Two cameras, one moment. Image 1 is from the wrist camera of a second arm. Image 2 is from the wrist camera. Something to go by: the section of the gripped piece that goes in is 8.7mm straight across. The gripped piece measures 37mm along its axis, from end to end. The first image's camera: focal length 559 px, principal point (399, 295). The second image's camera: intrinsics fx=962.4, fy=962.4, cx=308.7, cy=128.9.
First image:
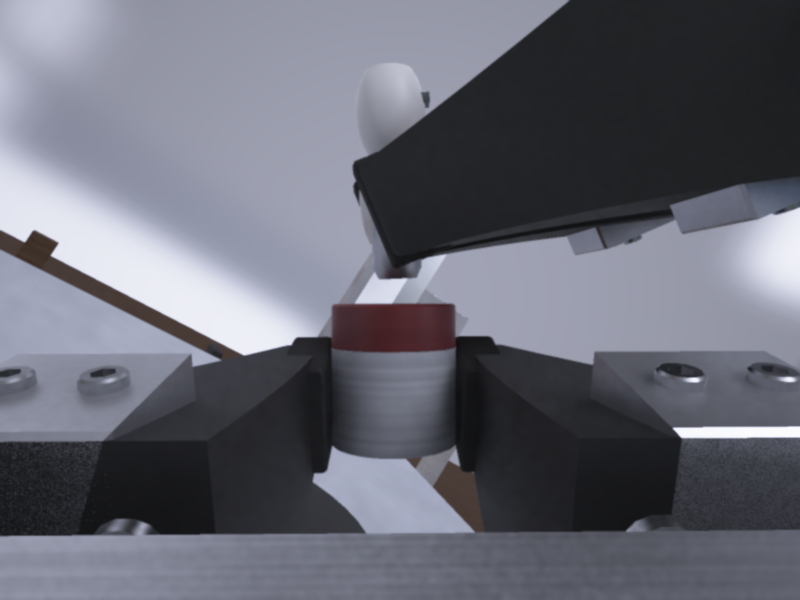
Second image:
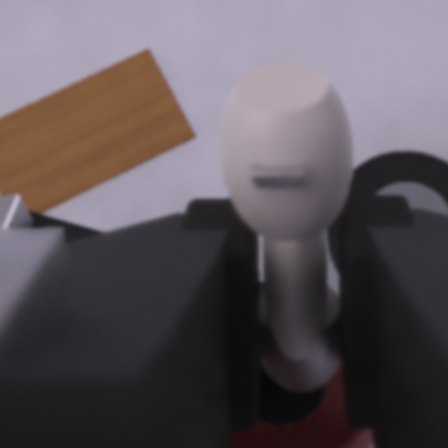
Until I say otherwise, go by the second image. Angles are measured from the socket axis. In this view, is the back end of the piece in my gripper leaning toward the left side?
Yes
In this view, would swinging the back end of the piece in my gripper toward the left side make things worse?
Yes
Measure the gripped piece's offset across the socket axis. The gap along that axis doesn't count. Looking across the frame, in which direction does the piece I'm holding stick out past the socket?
To the right.
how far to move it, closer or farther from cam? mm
farther, 1 mm
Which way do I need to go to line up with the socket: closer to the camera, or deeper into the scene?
Deeper into the scene.
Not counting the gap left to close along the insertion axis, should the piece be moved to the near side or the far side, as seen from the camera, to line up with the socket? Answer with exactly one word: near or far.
far
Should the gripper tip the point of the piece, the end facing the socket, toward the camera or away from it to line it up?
Away from it
